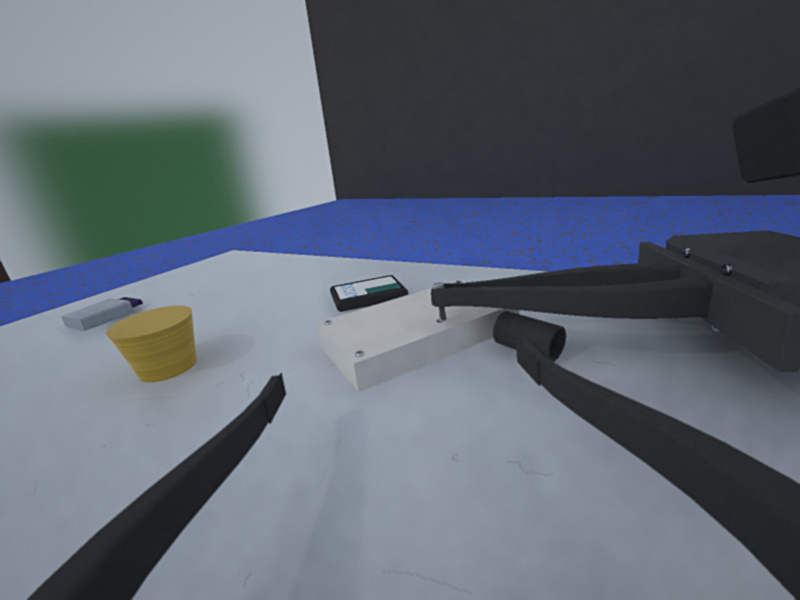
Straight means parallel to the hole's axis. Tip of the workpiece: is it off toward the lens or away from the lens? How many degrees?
Toward the lens, 9°
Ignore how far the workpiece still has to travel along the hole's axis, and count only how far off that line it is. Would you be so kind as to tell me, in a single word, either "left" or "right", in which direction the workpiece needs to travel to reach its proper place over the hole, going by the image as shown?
left
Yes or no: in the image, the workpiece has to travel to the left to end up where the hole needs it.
Yes
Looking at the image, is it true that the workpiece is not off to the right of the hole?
No
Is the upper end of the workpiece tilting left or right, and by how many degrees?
Left, 5 degrees
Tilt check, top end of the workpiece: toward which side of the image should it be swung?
Right
